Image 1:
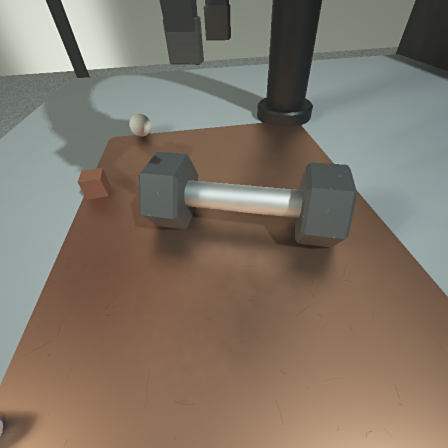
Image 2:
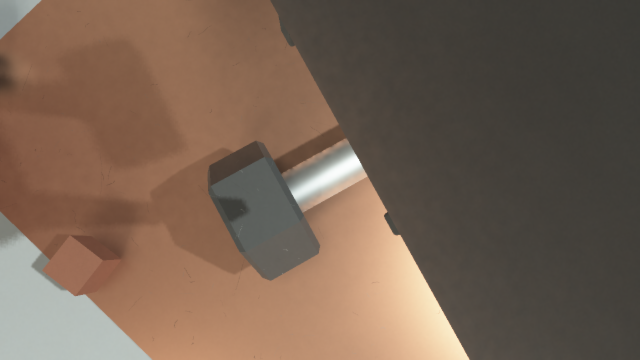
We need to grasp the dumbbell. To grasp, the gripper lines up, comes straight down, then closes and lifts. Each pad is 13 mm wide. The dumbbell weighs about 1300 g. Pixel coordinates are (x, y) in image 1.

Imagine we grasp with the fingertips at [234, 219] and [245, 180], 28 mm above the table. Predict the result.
It's held firmly, and lifts cleanly.
